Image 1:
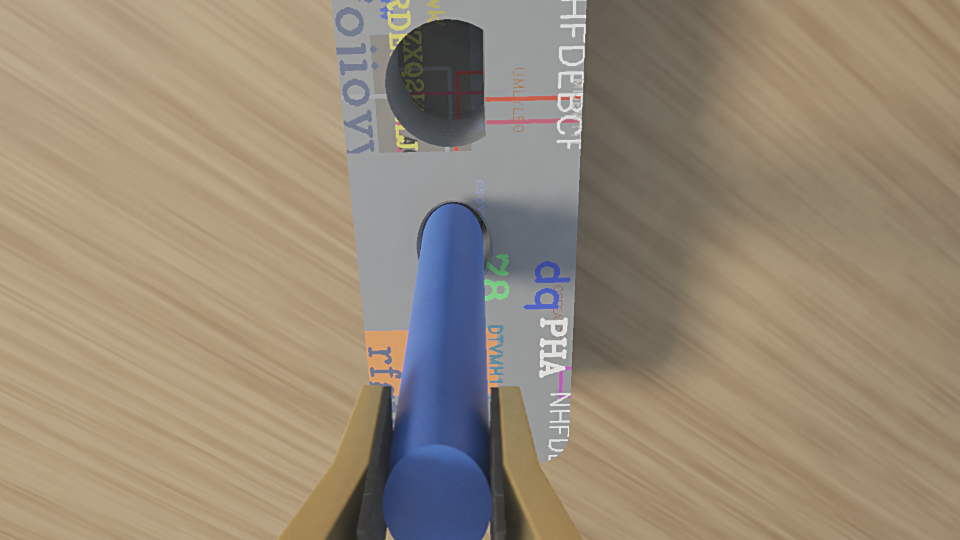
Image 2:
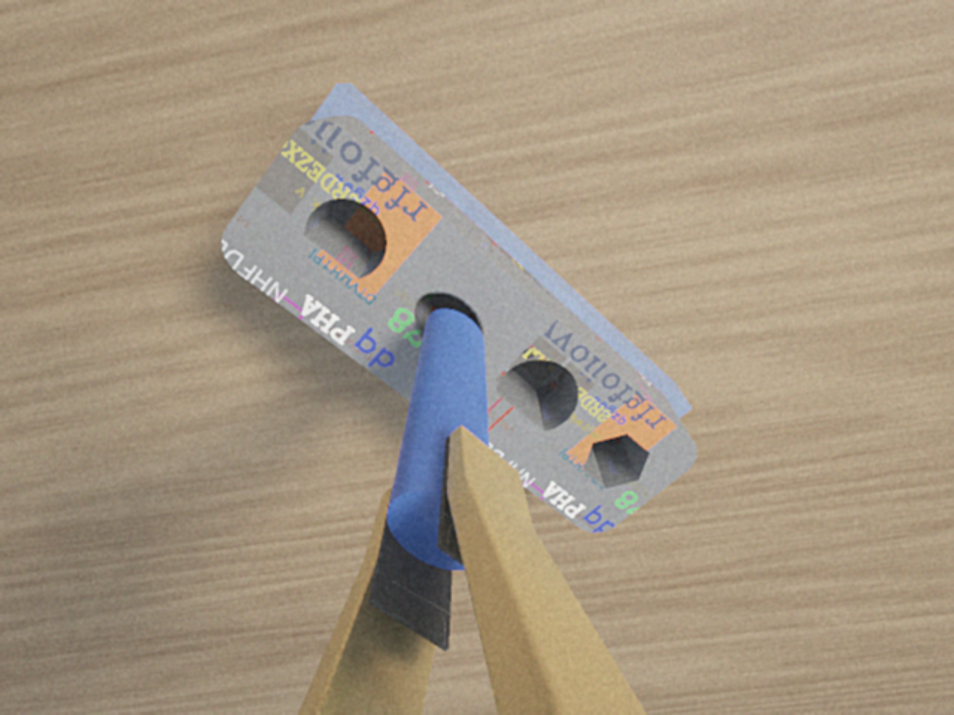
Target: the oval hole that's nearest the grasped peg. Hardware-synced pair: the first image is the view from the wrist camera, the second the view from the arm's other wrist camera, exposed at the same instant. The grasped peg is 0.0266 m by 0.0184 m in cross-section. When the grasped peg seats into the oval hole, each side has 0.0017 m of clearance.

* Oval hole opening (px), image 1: (454, 248)
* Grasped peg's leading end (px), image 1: (452, 244)
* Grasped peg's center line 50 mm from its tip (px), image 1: (447, 330)
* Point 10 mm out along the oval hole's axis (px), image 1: (454, 262)
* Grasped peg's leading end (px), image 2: (455, 336)
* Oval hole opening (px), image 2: (447, 323)
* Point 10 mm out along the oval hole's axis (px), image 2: (446, 333)
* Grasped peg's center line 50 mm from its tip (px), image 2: (450, 400)
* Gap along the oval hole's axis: 6.7 mm
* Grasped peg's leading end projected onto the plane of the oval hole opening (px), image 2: (456, 329)
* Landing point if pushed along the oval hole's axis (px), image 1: (453, 236)
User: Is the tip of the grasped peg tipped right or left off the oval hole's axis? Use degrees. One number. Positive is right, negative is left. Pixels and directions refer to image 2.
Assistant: 0
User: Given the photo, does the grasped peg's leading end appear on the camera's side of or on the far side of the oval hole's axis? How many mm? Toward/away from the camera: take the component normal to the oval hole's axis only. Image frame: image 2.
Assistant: Far side, 2.2 mm
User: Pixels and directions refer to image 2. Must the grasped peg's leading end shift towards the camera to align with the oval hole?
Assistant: Yes
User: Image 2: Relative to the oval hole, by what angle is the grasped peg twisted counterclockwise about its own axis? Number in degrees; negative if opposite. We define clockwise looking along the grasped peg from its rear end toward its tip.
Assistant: -2
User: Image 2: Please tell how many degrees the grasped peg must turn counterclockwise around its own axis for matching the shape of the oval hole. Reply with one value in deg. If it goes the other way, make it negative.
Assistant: 2
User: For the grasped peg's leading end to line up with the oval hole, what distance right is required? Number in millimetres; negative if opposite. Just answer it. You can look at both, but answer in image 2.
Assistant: -3.5
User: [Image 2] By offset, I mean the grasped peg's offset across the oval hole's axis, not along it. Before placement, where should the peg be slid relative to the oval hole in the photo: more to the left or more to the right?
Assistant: It should be slid more to the left.
